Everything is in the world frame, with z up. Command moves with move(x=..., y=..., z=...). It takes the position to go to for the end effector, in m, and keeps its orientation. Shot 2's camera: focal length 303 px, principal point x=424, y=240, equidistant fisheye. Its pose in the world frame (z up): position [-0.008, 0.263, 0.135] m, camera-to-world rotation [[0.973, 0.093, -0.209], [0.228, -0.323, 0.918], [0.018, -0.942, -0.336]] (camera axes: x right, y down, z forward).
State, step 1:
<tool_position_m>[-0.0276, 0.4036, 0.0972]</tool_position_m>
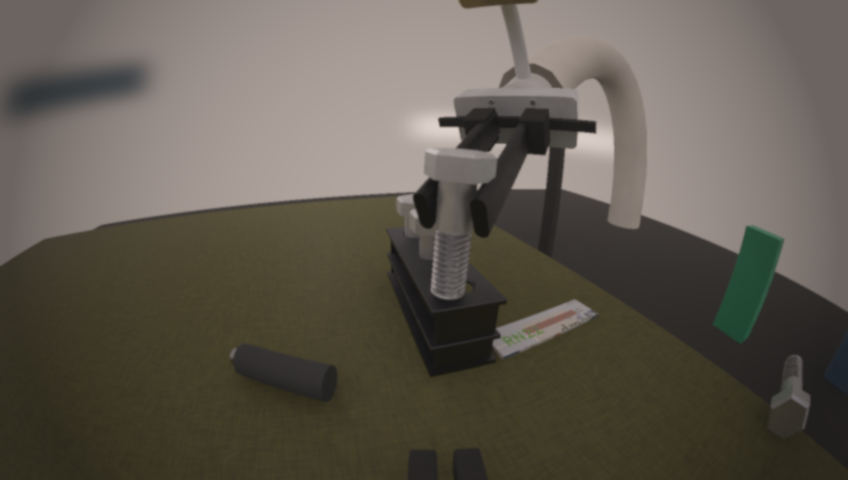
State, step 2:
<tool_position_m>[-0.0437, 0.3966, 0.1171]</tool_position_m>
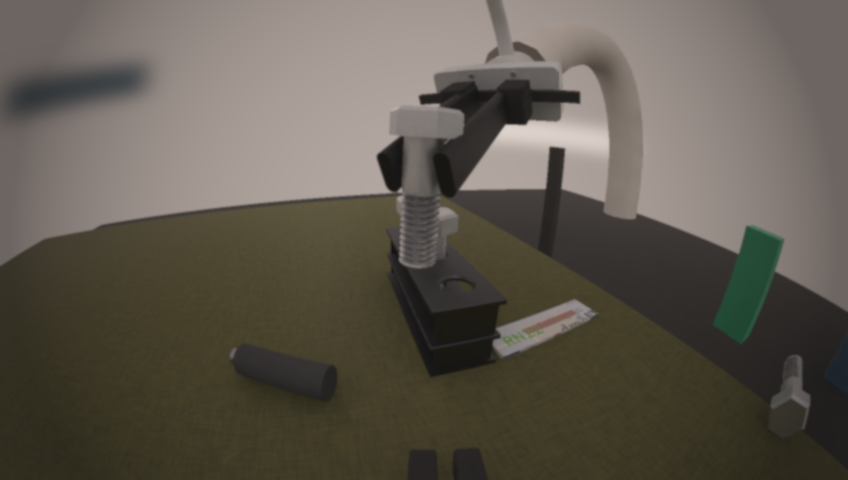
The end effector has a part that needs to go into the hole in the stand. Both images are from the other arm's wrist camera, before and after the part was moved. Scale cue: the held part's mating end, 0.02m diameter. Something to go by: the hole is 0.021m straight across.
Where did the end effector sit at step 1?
[-0.0276, 0.4036, 0.0972]
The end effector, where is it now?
[-0.0437, 0.3966, 0.1171]
